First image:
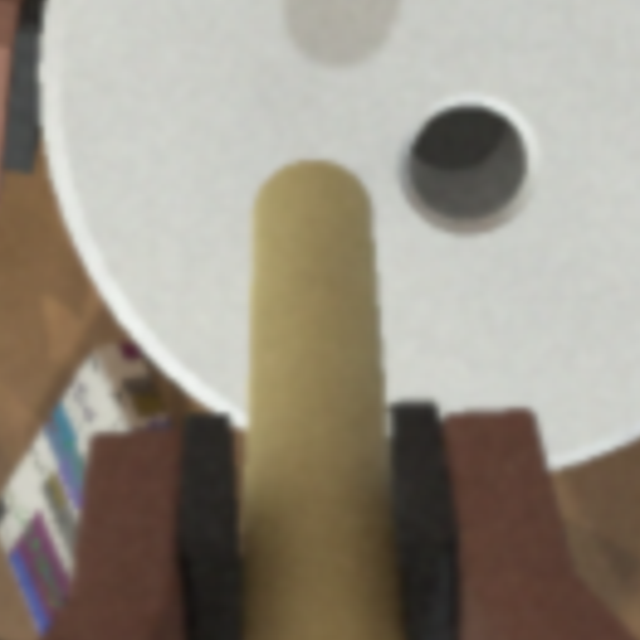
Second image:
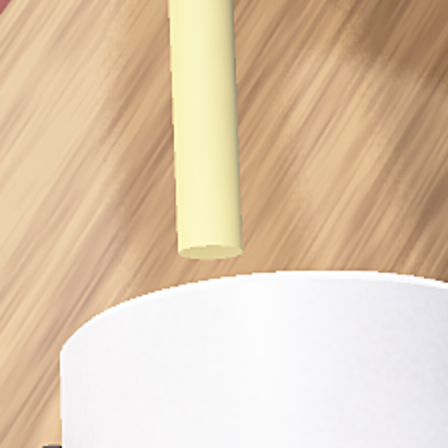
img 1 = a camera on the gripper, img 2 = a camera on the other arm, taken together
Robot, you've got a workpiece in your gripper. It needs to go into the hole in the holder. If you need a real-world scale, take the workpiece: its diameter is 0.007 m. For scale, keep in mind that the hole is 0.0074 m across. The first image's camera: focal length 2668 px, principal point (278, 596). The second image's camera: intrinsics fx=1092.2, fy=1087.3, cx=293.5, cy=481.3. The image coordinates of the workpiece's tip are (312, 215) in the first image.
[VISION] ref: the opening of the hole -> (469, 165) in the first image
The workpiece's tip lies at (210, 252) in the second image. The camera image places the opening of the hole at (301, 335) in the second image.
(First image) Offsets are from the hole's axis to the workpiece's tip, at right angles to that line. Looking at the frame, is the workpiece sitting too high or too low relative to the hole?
Too low

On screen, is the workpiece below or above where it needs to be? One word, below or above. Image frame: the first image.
below

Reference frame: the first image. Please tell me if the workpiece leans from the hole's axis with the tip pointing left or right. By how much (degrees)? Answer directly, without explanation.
right, 0.5°

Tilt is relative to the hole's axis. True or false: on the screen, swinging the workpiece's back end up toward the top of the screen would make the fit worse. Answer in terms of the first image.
False

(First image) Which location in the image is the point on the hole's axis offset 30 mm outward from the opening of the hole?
(512, 293)

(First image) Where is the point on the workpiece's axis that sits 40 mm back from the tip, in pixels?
(320, 556)

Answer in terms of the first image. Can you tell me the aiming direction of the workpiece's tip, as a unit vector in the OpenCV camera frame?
[0.00, -0.51, 0.86]

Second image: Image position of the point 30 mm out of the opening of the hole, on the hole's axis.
(286, 84)

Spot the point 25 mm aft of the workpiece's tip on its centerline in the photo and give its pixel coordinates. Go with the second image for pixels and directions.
(202, 24)

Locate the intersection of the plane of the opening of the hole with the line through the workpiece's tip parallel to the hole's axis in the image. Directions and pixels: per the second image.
(214, 333)

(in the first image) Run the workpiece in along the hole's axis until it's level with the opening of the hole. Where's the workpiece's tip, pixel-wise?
(309, 180)

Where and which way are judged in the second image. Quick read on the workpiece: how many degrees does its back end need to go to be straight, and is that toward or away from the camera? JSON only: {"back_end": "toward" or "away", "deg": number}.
{"back_end": "away", "deg": 9.0}

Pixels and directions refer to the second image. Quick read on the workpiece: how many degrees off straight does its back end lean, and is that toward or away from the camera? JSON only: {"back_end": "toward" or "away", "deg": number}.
{"back_end": "toward", "deg": 9.0}

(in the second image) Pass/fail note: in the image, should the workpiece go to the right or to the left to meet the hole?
To the right
